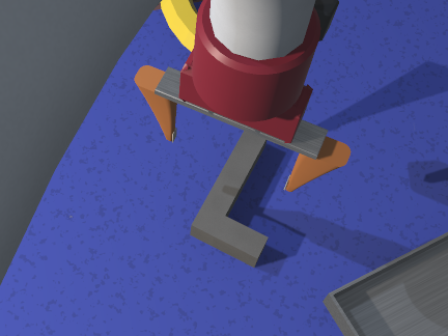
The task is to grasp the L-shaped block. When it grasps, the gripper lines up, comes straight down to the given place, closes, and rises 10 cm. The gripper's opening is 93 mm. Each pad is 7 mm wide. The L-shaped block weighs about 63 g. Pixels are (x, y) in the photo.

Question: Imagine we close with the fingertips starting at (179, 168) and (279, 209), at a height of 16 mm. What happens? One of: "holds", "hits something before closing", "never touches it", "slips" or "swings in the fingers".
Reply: holds
